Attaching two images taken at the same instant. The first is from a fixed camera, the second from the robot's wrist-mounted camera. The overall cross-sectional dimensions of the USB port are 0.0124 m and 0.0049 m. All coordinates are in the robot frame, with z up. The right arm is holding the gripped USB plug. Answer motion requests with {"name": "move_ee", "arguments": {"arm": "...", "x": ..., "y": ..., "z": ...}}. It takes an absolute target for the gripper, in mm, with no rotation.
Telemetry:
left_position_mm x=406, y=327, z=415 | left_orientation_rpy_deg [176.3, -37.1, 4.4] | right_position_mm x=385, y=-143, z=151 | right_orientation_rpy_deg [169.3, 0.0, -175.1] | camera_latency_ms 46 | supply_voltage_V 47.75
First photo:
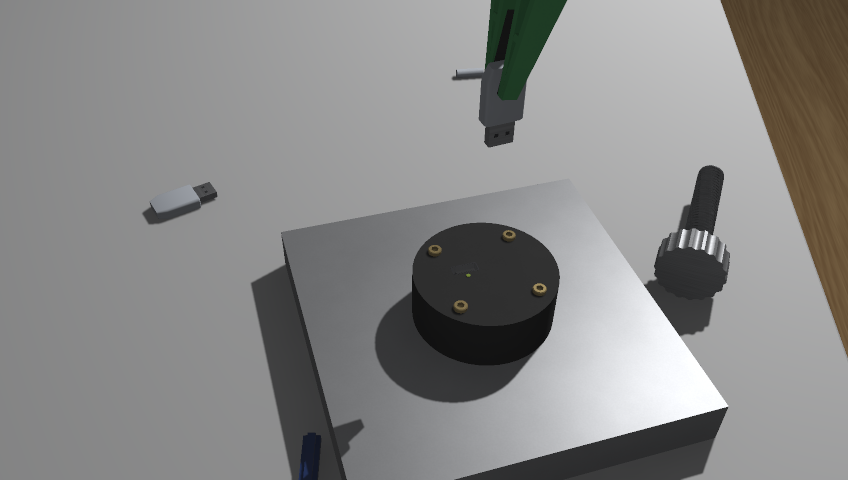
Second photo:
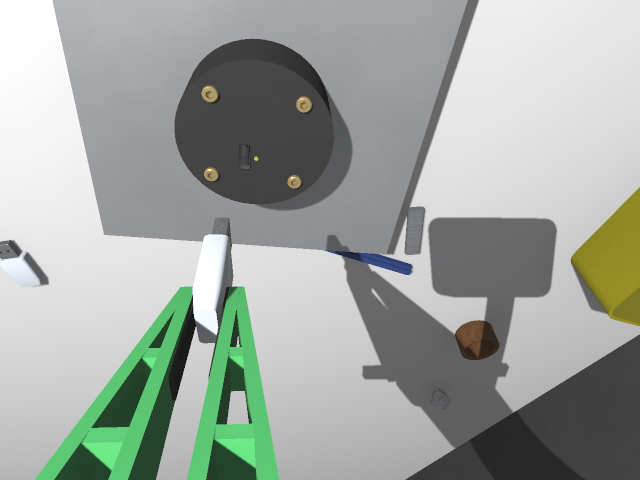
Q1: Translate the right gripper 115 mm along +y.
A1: {"name": "move_ee", "arguments": {"arm": "right", "x": 385, "y": -28, "z": 151}}
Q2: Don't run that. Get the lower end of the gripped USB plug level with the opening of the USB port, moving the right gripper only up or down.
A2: {"name": "move_ee", "arguments": {"arm": "right", "x": 385, "y": -143, "z": 80}}
